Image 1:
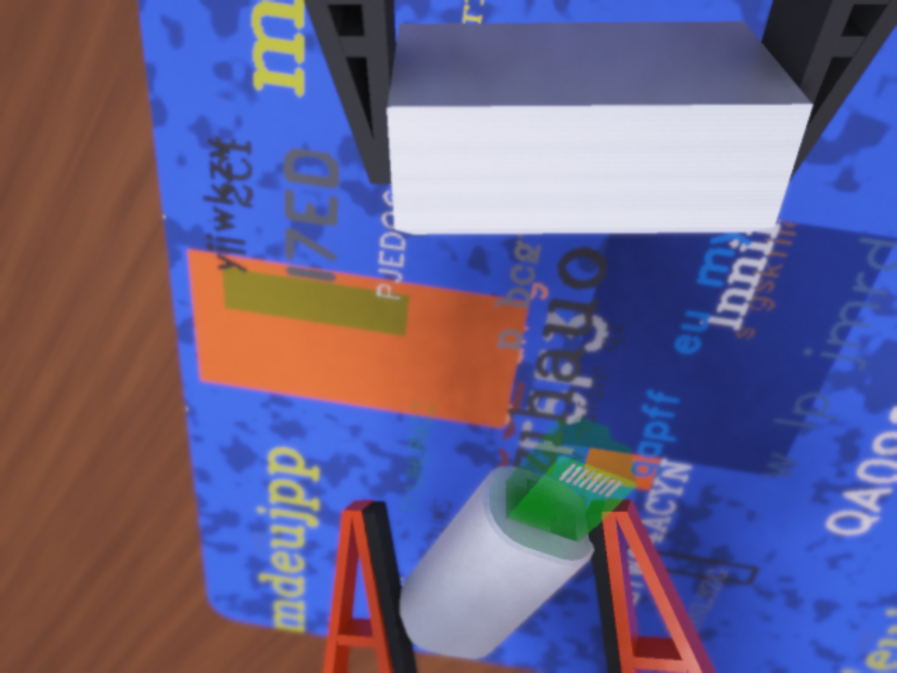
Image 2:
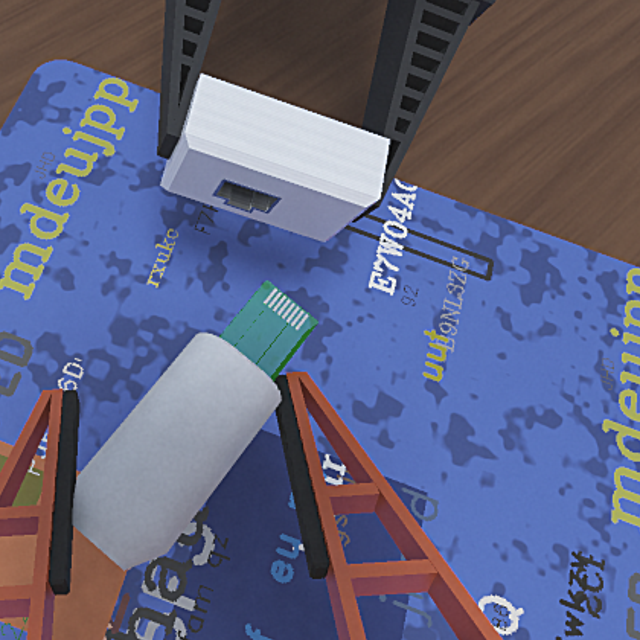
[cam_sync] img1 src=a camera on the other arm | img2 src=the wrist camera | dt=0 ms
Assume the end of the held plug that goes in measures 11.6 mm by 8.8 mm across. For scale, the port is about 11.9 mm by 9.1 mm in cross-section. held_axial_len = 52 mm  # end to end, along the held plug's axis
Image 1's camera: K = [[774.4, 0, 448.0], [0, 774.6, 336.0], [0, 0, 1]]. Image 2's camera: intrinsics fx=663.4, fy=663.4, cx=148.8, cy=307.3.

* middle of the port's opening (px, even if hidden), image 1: (543, 183)
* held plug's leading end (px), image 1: (597, 451)
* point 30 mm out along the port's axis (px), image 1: (529, 358)
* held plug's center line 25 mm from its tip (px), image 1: (509, 547)
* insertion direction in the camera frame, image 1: [-0.01, -0.76, -0.66]
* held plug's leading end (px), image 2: (287, 305)
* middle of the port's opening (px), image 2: (246, 196)
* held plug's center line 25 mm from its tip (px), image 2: (202, 411)
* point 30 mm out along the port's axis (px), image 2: (216, 324)
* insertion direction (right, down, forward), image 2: [0.25, -0.92, 0.30]
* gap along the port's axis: 29.0 mm
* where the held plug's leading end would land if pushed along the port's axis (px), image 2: (315, 166)
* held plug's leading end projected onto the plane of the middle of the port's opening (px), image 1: (629, 273)
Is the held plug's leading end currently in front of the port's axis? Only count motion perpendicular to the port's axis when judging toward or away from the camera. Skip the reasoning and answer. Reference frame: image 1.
yes
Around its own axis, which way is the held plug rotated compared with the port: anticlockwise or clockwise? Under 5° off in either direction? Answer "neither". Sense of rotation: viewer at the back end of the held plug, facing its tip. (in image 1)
neither
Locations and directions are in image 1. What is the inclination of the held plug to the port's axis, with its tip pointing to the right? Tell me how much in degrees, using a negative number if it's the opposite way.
25
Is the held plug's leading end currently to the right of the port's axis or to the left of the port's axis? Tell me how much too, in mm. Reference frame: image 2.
12.3 mm right
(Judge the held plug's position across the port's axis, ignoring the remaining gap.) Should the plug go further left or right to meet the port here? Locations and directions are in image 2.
left
